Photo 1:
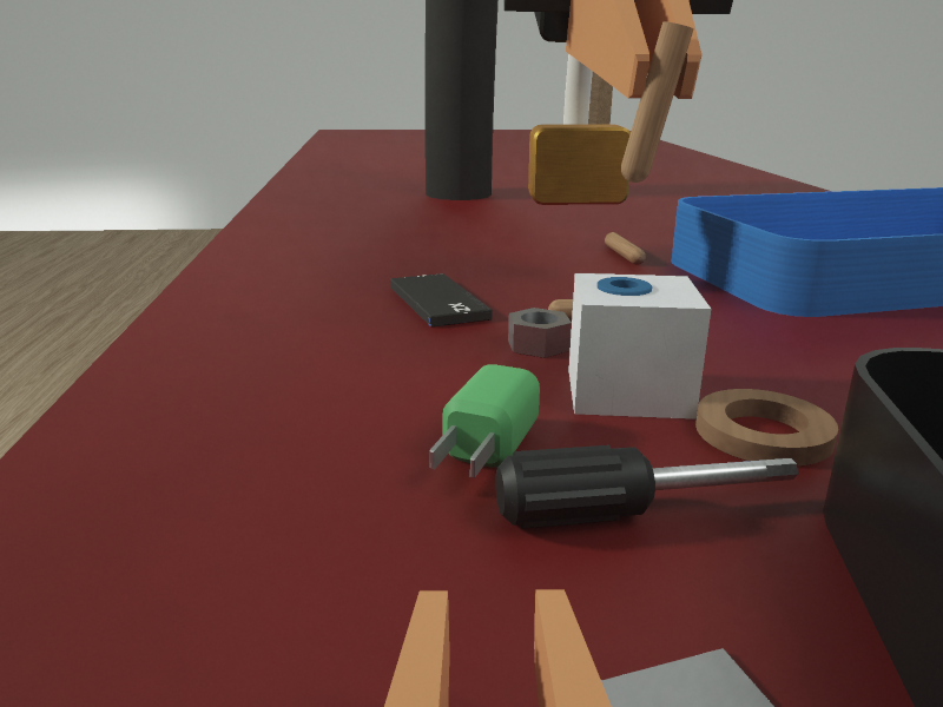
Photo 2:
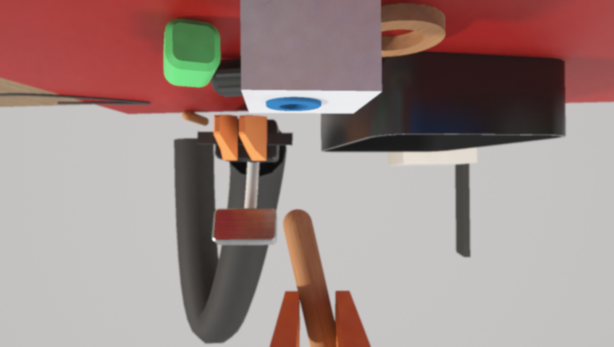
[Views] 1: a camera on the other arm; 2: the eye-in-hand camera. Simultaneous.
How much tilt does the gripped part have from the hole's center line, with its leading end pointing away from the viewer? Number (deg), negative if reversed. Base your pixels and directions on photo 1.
-3.1

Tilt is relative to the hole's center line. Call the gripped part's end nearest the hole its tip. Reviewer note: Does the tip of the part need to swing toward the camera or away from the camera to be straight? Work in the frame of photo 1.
The tip needs to swing 3.1° away from the camera.

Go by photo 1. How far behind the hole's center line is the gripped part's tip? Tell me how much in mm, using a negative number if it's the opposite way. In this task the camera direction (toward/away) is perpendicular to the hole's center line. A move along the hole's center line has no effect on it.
3

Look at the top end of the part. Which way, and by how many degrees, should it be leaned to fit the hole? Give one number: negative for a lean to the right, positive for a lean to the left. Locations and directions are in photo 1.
+11.7°

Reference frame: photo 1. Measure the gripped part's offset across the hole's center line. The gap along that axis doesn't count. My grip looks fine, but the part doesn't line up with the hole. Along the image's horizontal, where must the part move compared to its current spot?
To the right of it.

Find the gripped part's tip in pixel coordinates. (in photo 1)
(631, 181)

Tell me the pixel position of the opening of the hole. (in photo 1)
(624, 283)

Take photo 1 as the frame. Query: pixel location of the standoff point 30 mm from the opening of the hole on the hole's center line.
(631, 203)

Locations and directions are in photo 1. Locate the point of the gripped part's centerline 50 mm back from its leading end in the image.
(675, 33)

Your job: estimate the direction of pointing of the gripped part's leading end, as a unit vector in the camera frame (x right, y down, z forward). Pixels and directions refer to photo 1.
[-0.22, 0.91, 0.35]

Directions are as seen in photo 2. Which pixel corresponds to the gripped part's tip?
(294, 209)

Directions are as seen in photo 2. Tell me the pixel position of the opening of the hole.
(293, 106)

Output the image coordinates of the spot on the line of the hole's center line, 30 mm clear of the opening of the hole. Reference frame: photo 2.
(294, 189)

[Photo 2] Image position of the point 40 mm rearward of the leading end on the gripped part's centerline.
(319, 319)

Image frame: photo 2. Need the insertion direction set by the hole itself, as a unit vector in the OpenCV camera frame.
[-0.01, -1.00, 0.00]

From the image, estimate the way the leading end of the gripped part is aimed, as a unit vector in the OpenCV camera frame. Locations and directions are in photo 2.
[-0.22, -0.98, 0.01]

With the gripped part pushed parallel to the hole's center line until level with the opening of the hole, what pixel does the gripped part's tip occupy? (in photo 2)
(293, 105)

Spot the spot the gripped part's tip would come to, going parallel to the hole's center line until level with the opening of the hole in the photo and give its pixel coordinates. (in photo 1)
(622, 281)
